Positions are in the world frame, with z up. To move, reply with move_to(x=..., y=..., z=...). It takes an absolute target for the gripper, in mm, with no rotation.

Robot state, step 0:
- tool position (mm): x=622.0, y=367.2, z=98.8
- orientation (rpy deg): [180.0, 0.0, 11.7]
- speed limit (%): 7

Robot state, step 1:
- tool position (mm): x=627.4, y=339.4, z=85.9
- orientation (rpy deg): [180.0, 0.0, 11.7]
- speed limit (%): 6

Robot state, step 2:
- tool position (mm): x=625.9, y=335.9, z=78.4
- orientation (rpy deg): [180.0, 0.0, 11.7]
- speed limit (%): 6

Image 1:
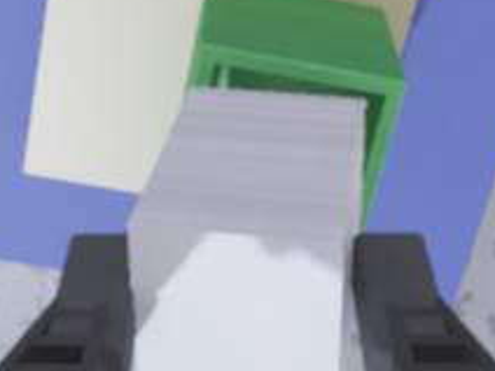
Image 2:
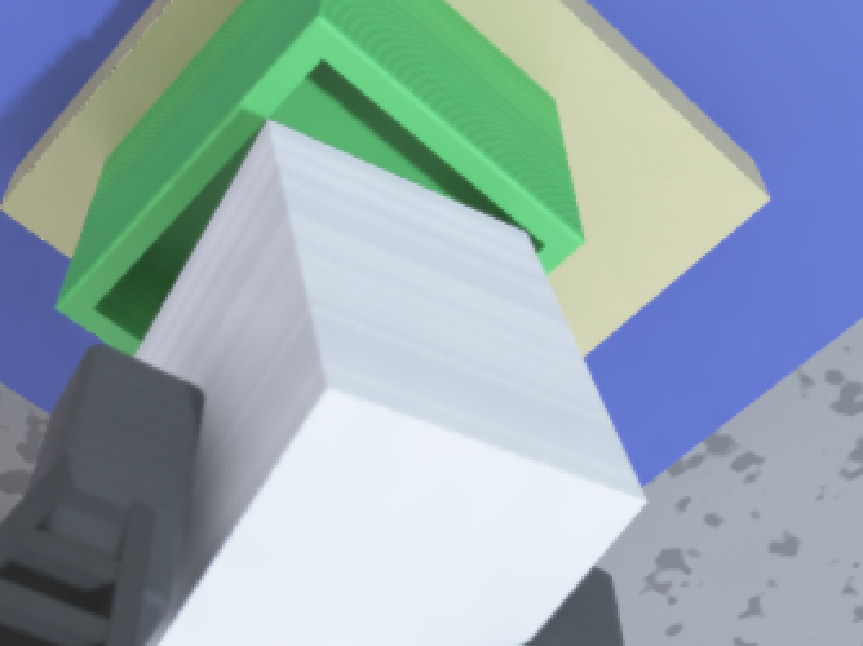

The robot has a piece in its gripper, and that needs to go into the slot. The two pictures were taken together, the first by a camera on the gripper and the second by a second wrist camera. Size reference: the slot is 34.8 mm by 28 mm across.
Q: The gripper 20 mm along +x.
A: move_to(x=645.9, y=335.9, z=78.4)
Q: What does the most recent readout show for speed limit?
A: 6%
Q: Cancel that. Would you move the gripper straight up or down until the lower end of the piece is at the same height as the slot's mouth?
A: move_to(x=625.9, y=335.9, z=72.4)
